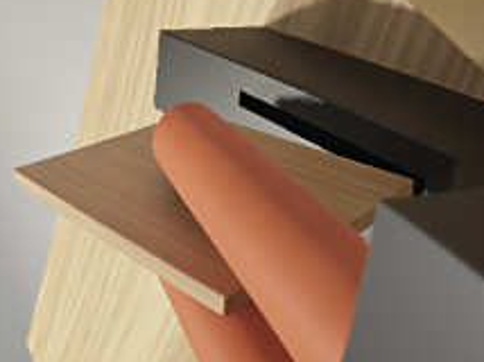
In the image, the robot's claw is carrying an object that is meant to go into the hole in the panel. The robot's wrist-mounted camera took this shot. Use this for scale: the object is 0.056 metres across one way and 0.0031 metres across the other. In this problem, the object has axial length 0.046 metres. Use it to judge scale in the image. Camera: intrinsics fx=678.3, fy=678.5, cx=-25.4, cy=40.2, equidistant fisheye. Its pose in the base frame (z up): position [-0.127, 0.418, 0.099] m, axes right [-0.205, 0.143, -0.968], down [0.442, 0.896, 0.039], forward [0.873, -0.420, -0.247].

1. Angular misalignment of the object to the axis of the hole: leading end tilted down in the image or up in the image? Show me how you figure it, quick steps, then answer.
Leading end at (291, 148)
30 mm back along its center line: (177, 198)
If it were straight, that would be at (159, 167)
The difference has a component of 32.6 px down in the image
At about 5.86 px/mm, that's 32.6 / 5.86 = 5.6 mm
Its rear end leans asin(5.6 / 30) = 11° that way, so its leading end points up in the image
So: up
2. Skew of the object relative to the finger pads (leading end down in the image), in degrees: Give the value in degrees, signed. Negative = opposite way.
-7
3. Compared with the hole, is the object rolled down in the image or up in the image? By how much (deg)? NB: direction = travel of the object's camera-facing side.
up, 3°
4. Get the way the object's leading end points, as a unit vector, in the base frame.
[0.08, -0.21, -0.97]
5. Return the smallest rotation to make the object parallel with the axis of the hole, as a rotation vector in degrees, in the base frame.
[12, 5, 0]
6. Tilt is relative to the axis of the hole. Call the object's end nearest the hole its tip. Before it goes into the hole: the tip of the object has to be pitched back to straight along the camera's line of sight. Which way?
Toward the lens
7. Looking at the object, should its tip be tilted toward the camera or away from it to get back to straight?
toward
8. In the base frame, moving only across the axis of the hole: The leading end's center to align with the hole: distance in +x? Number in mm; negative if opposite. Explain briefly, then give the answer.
Move down in the image ≈ -1.2 mm, along [0.23, 0.97, 0.00]
Move away from the camera ≈ -0.5 mm, along [0.97, -0.23, 0.00]
x: -1.2 × 0.23 + -0.5 × 0.97 = -0.8 mm
So: -0.8
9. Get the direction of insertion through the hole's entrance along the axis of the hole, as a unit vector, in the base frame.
[0.00, 0.00, -1.00]
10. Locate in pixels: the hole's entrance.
(319, 137)
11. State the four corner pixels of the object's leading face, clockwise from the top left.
(194, 109), (414, 179), (412, 196), (195, 123)
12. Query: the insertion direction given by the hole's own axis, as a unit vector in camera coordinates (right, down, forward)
[0.97, -0.04, 0.25]
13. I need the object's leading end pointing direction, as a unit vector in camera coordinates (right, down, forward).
[0.90, -0.19, 0.40]
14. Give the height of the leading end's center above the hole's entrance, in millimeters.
7.3 mm
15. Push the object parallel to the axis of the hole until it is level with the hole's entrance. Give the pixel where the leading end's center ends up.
(318, 143)
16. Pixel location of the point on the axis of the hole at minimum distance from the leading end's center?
(292, 141)
